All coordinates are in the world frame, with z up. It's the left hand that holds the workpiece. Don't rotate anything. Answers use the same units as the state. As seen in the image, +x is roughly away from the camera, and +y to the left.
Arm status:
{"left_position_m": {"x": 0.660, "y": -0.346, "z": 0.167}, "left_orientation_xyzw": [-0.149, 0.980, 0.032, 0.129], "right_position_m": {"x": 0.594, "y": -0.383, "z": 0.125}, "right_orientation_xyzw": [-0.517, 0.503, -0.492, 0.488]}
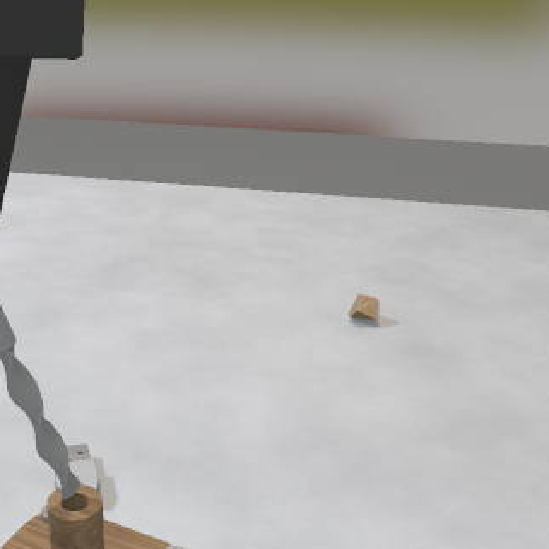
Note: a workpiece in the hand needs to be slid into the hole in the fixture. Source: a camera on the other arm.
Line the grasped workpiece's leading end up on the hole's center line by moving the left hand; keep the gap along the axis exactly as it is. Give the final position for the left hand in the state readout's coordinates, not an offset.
{"x": 0.660, "y": -0.347, "z": 0.167}
